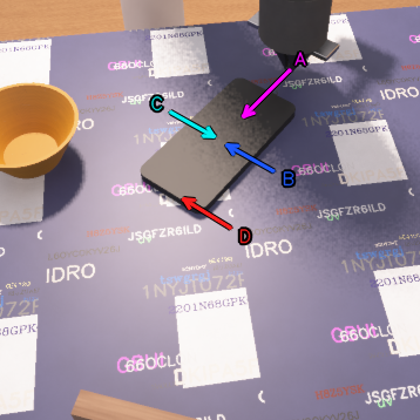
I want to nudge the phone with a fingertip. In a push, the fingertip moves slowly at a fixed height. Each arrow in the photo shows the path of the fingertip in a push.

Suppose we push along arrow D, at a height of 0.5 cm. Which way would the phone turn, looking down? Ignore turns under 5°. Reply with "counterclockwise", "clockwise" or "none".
clockwise
